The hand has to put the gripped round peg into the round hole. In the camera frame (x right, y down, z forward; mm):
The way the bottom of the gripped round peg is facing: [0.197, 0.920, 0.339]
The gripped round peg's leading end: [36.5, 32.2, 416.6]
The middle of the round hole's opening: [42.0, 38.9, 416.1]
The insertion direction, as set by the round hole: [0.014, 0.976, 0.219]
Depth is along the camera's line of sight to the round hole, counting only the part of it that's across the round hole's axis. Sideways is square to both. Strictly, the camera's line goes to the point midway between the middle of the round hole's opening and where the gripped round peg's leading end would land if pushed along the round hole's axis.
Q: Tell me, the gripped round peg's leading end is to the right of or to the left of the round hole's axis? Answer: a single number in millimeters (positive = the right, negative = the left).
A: -6
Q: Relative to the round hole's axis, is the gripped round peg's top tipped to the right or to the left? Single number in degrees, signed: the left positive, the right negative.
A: 10
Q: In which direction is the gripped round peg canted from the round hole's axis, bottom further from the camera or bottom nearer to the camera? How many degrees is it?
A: 9° further
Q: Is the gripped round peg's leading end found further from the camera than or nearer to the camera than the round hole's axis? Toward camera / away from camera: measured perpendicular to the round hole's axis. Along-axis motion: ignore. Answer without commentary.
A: further
